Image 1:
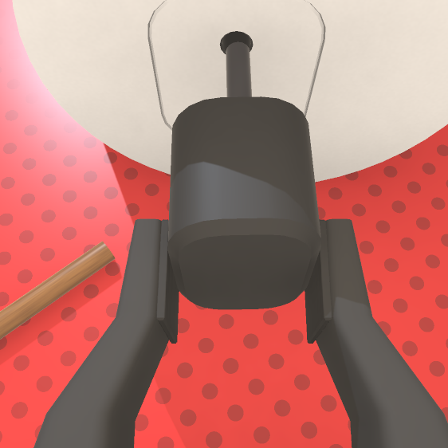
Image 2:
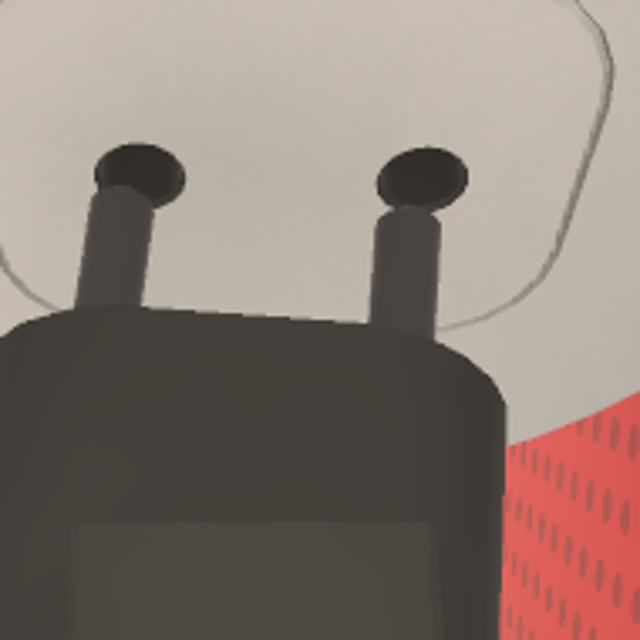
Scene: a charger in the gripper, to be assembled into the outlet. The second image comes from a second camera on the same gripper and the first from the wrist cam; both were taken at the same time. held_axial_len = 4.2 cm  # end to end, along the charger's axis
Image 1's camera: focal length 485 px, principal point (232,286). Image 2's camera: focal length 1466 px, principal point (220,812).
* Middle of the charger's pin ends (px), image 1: (237,90)
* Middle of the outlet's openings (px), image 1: (235,81)
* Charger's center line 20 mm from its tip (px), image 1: (240,171)
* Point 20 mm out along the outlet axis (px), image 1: (235,165)
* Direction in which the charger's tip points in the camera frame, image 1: [-0.02, -0.91, 0.41]
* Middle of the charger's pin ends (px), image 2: (265,214)
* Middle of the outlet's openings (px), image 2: (281,179)
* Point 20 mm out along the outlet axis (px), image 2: (283,437)
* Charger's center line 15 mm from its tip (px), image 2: (244,404)
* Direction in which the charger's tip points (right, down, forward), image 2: [0.09, -0.94, 0.34]
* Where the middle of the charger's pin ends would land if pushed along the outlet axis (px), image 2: (264,174)
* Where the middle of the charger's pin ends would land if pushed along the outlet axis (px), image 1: (237,77)
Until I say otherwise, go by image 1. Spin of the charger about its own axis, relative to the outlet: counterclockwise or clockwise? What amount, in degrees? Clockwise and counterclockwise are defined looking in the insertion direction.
Counterclockwise, 1.3 degrees
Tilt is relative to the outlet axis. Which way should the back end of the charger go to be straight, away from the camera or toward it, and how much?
Away from the camera, 5.1 degrees.
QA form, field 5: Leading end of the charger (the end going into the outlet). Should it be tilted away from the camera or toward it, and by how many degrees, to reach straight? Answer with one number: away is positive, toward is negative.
-5.1°
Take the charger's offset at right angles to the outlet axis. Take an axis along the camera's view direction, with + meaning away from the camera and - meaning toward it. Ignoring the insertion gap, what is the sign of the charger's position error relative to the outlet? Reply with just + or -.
-
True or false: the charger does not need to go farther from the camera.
False
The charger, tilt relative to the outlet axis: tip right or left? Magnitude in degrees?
Left, 1.3 degrees
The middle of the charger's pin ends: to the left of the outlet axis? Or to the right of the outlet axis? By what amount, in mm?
Right, 0.4 mm
